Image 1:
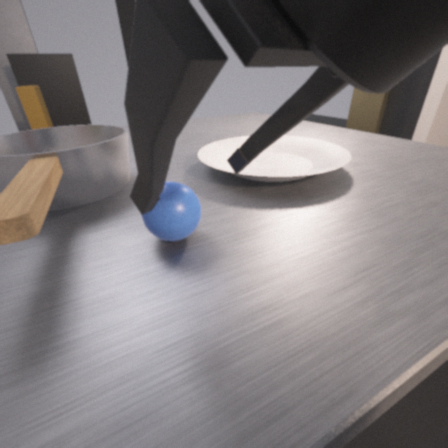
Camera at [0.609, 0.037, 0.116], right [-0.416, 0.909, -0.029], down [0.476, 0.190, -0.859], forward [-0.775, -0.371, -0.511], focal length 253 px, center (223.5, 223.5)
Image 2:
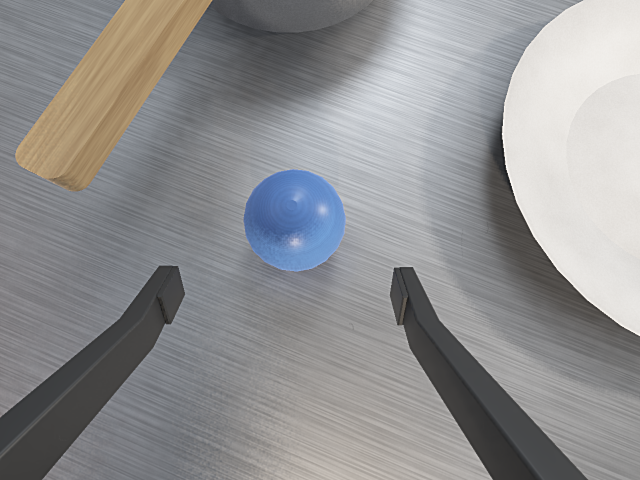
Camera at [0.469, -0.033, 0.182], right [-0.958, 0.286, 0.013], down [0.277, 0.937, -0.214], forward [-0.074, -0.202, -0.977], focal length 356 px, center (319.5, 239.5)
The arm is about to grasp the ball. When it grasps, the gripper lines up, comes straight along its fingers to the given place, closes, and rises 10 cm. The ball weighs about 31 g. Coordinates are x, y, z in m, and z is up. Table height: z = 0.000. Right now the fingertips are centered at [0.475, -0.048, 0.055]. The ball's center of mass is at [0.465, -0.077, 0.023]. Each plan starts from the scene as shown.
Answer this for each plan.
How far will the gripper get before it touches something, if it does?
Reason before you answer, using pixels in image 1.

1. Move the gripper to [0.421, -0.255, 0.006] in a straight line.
Path of the gripper's tip: [194, 182] to [73, 183]
Height above the table: 0.055 m to 0.006 m
After 0.121 m, a finger hits the pan at [57, 184].
Answer: About 0.121 m

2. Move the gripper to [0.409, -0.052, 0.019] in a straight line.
Path of the gripper's tip: [194, 182] to [229, 193]
Height above the table: 0.055 m to 0.019 m
After 0.040 m, a finger hits the ball at [178, 202].
Answer: About 0.040 m

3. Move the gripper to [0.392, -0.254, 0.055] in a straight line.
Path of the gripper's tip: [194, 182] to [81, 136]
Height above the table: 0.055 m to 0.055 m
After 0.144 m, a finger hits the pan at [65, 150].
Answer: About 0.144 m
